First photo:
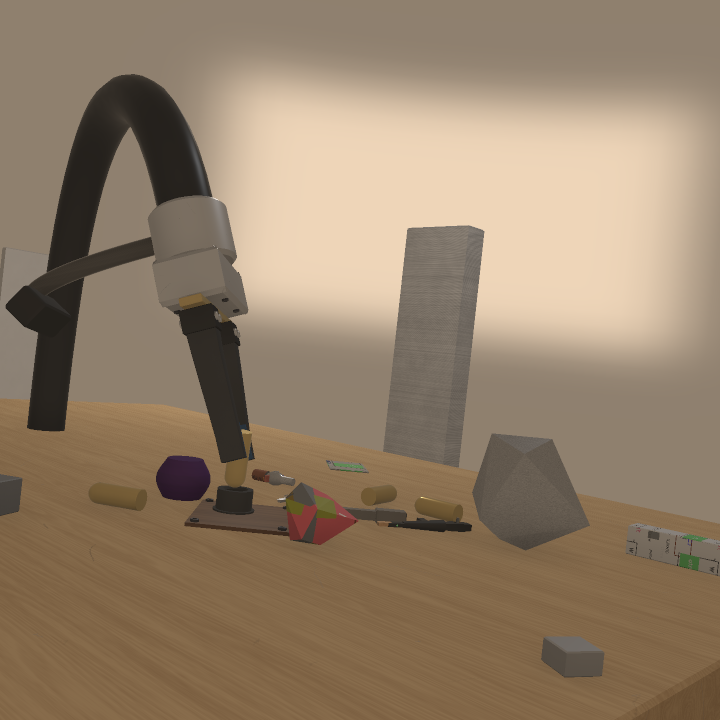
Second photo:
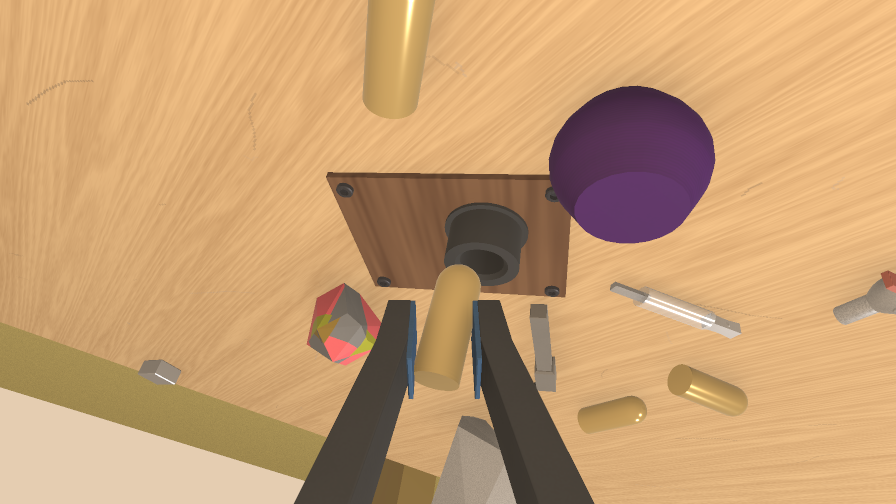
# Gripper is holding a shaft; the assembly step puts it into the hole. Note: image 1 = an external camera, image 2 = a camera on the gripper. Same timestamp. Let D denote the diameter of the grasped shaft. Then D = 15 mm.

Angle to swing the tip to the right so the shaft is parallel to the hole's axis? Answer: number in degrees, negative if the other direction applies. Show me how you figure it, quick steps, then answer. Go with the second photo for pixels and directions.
Tip at (463, 268)
30 mm back along its center line: (442, 349)
If it were straight, that would be at (449, 348)
The difference has a component of 6.9 px to the left
At about 3.23 px/mm, that's 6.9 / 3.23 = 2.1 mm
Its tail end leans asin(2.1 / 30) = 4° that way, so its tip points to the right
Answer: -4
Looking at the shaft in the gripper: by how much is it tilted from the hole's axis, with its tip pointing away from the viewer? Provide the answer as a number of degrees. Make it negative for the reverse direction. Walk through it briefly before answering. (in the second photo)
If it were straight, the shaft would be seen about 56° from end-on
It's seen about 60° from end-on
Its tail end leans 60 - 56 = 4° away from the viewer, so its tip points toward the viewer
Answer: -4
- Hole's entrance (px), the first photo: (235, 488)
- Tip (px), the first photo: (233, 486)
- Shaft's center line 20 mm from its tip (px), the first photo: (237, 459)
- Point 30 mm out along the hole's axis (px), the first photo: (240, 447)
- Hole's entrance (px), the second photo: (481, 265)
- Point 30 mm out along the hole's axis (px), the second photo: (470, 345)
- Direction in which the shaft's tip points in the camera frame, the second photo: [0.23, -0.82, 0.53]
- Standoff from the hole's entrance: 2.2 mm
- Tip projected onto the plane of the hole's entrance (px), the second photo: (463, 263)
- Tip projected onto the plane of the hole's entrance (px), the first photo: (233, 490)
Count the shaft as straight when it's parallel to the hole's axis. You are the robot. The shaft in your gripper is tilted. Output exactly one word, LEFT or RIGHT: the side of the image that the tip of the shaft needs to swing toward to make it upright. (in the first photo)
RIGHT
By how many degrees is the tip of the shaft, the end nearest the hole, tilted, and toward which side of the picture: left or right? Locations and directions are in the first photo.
2° to the left
